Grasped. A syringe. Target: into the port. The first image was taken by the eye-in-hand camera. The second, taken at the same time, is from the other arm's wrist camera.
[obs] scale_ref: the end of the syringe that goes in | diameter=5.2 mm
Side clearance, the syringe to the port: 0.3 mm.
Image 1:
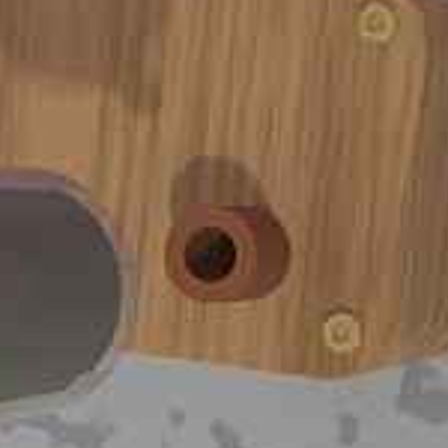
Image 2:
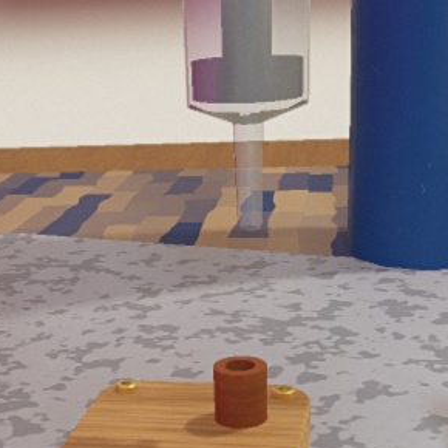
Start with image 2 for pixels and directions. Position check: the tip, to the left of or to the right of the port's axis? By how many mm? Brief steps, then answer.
Tip at (249, 228), port at (239, 365)
Gap along the axis ≈ 25.7 mm
Pushed straight in, it lands at (252, 363)
Its miss has a component of 12.1 px to the right
Scale that way ≈ 5.3 px/mm
Offset = 12.1 / 5.3 = 2.3 mm
Final answer: 2.3 mm right
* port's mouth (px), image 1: (210, 254)
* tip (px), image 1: (120, 283)
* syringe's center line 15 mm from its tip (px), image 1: (51, 288)
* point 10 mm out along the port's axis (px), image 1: (173, 256)
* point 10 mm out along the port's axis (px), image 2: (238, 314)
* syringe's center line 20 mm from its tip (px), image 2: (247, 110)
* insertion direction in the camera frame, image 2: [0.05, 0.90, 0.44]
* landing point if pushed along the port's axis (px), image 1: (220, 276)
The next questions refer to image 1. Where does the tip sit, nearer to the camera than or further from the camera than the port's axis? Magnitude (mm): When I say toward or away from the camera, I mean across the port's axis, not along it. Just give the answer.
1.0 mm nearer
